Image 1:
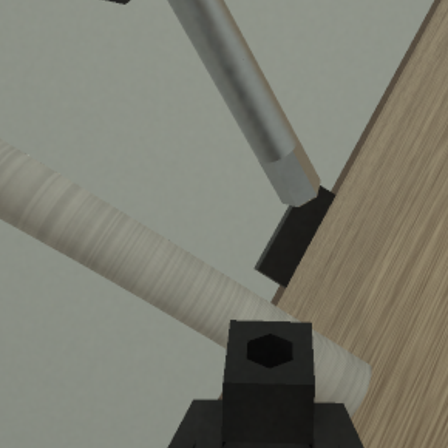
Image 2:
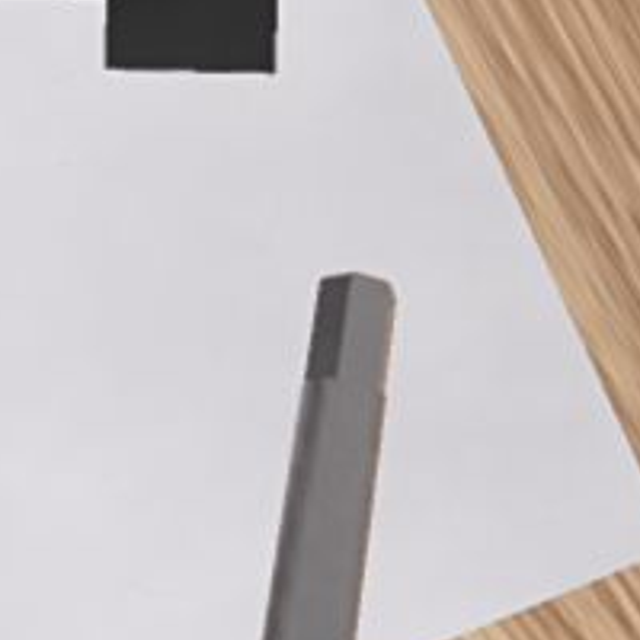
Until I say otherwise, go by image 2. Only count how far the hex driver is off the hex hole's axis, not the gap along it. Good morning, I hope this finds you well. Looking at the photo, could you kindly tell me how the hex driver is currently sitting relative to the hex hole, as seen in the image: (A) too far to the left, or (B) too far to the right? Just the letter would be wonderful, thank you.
B
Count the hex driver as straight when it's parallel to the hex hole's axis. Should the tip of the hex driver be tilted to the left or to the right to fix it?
The tip should be tilted to the left.
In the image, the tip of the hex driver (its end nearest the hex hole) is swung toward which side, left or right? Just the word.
right
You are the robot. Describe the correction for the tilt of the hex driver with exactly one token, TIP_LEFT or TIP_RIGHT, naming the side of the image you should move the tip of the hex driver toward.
TIP_LEFT
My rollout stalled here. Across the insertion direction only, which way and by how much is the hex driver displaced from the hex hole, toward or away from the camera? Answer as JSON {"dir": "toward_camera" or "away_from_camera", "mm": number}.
{"dir": "away_from_camera", "mm": 5}
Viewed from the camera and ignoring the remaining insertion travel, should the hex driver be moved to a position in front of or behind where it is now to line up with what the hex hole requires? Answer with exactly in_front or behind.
in_front
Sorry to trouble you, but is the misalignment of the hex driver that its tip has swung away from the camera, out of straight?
Yes
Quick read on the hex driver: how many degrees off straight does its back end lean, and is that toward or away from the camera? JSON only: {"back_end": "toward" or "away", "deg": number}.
{"back_end": "toward", "deg": 27}
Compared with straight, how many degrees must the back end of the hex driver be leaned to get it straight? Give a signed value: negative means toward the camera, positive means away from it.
+27°
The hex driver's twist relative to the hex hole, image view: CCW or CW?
CW
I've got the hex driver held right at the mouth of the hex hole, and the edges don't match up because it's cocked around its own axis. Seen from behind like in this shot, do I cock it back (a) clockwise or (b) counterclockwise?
b
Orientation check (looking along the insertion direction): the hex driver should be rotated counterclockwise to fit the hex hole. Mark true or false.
True
